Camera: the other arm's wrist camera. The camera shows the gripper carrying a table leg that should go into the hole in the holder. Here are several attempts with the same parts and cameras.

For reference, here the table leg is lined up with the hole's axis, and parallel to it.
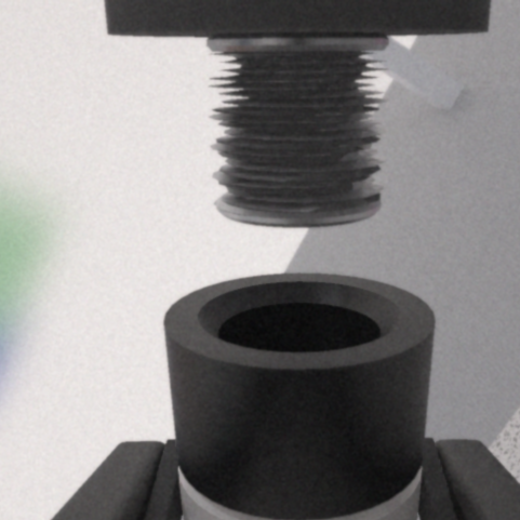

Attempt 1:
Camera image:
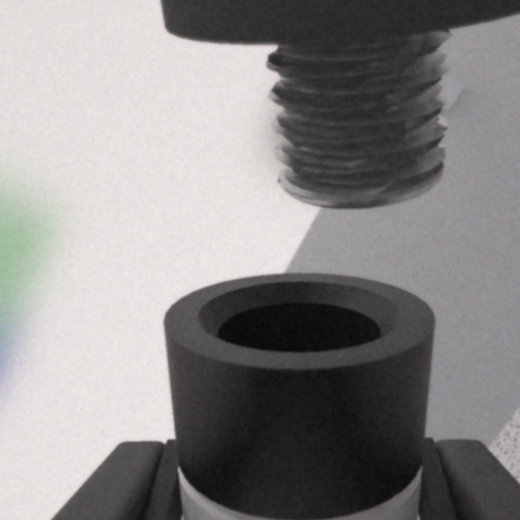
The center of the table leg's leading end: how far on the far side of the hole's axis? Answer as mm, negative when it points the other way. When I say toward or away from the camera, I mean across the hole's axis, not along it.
2
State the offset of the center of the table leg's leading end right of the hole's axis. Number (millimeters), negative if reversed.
6
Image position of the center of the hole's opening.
[299, 312]
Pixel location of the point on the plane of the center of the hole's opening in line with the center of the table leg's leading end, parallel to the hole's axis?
[356, 305]

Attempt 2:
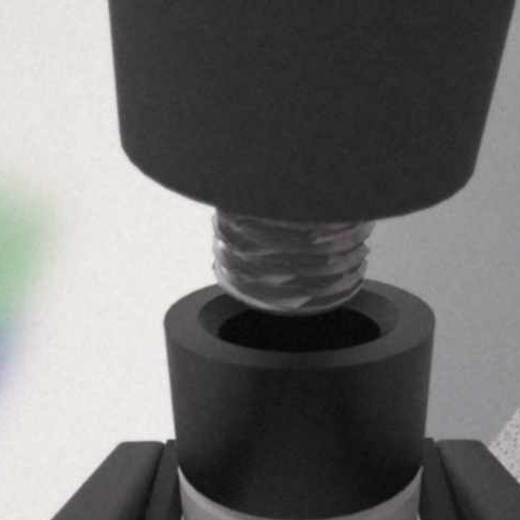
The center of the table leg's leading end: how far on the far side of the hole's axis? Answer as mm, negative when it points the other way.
4
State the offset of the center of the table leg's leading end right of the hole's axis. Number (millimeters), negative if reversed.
-1
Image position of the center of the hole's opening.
[299, 312]
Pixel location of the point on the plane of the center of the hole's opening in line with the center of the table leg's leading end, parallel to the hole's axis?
[289, 300]

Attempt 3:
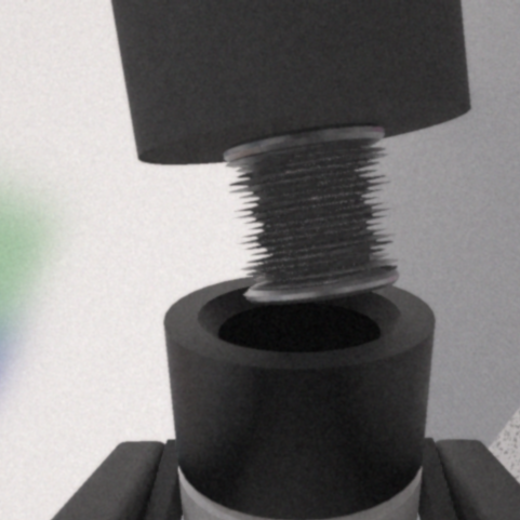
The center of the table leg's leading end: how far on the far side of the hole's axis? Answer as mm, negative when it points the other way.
1
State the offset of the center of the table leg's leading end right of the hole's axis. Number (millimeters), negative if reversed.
2
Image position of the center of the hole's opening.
[299, 312]
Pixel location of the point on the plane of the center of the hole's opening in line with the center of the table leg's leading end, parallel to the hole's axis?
[322, 309]

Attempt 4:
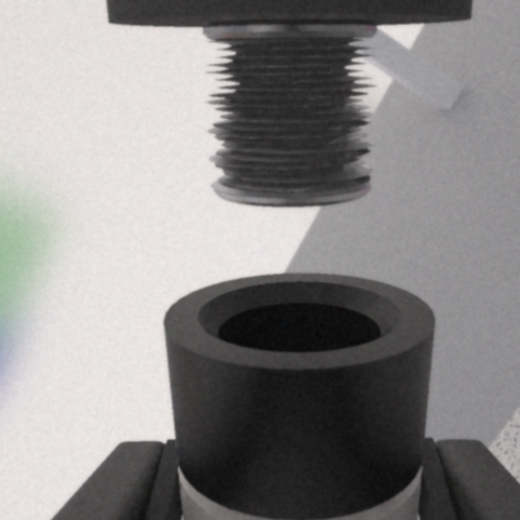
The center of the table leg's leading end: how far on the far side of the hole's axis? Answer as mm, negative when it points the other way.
3
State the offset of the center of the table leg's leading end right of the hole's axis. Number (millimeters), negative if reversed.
-1
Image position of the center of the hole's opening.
[299, 312]
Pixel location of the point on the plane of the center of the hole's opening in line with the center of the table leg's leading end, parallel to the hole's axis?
[293, 300]

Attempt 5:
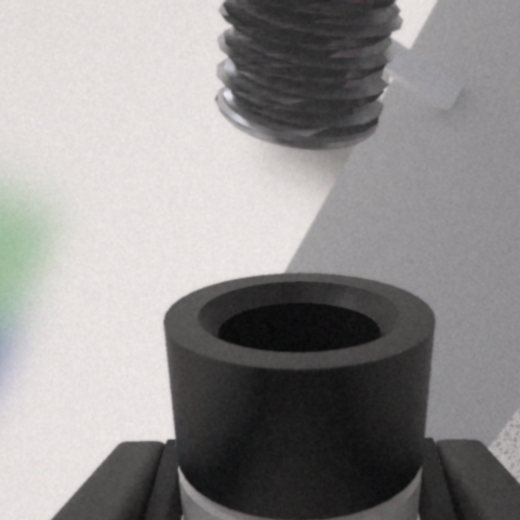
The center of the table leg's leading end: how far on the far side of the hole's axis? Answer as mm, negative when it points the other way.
5
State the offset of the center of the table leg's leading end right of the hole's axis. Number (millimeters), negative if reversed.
0
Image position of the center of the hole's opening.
[299, 312]
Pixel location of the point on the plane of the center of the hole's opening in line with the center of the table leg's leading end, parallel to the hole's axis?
[298, 296]

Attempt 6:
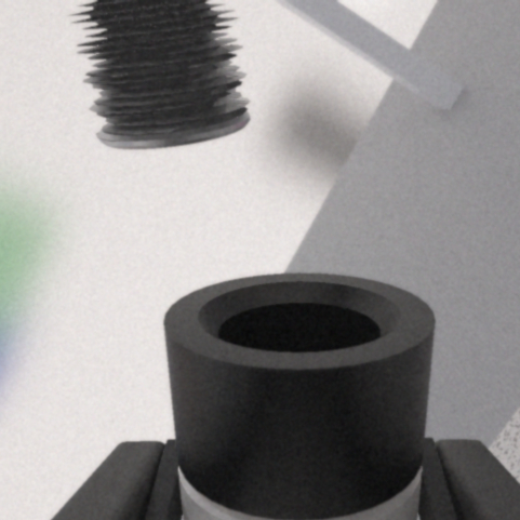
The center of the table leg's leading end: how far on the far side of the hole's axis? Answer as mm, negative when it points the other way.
10
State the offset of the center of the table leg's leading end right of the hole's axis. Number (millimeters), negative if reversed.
-12
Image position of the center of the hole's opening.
[299, 312]
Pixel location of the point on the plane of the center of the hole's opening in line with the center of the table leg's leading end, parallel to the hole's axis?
[188, 285]

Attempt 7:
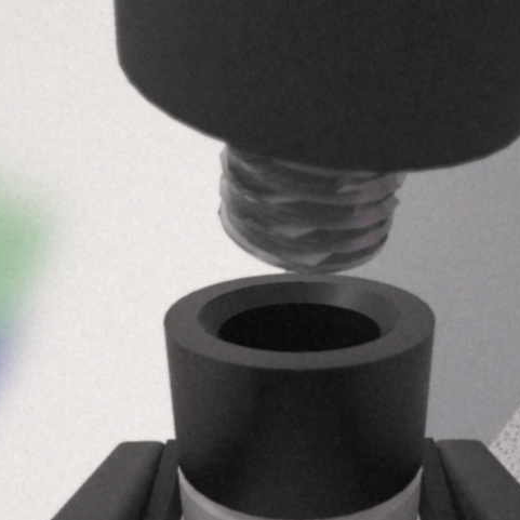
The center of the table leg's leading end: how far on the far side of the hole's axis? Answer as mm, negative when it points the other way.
-2
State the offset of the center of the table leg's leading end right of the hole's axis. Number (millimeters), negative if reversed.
1
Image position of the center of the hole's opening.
[299, 312]
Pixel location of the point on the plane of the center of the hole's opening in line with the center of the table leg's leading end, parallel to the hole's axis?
[304, 319]
